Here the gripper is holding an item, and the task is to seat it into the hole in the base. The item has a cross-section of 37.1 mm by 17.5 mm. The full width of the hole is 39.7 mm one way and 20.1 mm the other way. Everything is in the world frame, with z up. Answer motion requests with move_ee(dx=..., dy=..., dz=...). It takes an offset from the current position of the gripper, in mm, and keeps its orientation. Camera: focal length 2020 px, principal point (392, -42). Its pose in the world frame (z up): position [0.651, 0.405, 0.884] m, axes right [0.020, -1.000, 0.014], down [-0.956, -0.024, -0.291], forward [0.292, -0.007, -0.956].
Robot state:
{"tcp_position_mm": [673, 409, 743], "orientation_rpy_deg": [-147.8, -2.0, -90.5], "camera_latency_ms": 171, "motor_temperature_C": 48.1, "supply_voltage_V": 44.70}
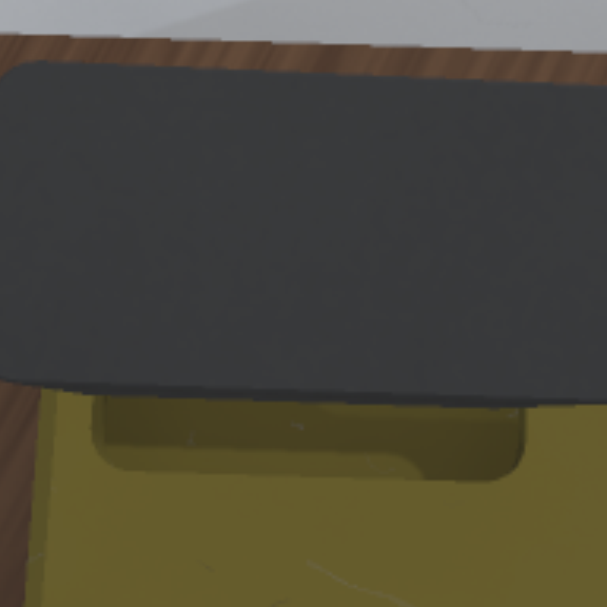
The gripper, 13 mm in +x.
move_ee(dx=13, dy=0, dz=0)
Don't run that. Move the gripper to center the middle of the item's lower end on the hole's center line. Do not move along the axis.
move_ee(dx=-3, dy=-1, dz=0)
